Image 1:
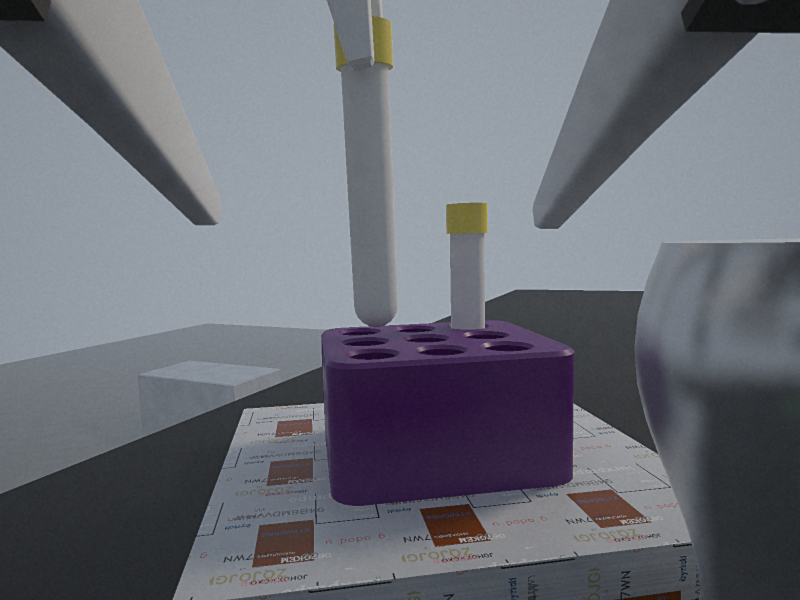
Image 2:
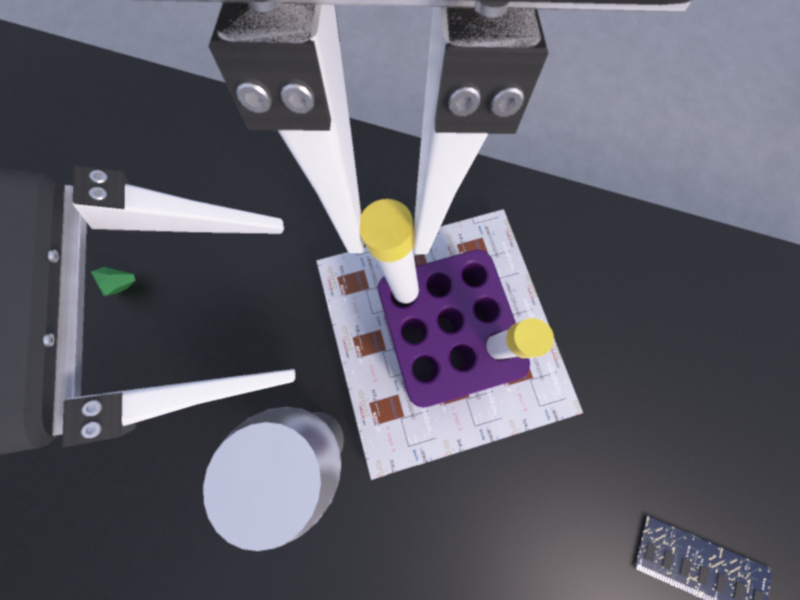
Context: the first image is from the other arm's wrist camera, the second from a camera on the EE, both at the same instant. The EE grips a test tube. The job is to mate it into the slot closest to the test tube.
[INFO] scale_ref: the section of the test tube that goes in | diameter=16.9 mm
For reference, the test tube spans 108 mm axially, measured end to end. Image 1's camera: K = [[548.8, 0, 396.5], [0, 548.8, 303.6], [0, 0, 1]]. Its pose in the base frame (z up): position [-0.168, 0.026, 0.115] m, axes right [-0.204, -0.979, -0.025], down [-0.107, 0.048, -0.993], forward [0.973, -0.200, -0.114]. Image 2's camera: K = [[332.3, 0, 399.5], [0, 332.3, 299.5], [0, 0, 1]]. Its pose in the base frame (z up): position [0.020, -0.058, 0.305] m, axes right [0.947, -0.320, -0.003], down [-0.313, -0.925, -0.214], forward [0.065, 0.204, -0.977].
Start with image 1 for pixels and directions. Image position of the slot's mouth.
(372, 353)

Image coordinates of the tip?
(377, 326)

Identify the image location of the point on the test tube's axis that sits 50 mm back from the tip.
(370, 194)

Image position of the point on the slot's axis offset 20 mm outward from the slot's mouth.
(371, 302)

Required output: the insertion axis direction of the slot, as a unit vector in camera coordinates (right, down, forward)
[0.03, 0.99, 0.11]

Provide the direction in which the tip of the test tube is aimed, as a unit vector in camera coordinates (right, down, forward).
[0.04, 0.98, 0.20]

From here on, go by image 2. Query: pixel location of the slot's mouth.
(403, 294)

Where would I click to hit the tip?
(406, 293)

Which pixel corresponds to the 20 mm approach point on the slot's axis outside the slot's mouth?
(403, 287)

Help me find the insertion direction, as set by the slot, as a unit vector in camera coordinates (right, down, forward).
[0.00, 0.21, 0.98]

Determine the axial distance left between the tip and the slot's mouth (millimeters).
10.4 mm

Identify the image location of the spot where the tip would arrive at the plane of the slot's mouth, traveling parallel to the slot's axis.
(406, 296)

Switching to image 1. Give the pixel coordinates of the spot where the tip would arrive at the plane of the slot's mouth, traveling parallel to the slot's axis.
(377, 352)

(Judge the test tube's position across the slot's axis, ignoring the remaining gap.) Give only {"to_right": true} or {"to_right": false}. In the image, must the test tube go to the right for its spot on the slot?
{"to_right": false}

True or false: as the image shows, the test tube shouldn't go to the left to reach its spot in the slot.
False

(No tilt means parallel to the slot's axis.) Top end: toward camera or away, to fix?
away

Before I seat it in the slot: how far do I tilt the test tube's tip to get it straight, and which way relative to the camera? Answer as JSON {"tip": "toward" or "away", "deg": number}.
{"tip": "toward", "deg": 5}

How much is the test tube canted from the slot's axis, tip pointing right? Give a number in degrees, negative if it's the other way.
1

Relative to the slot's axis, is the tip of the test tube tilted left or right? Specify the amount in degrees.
right, 1°
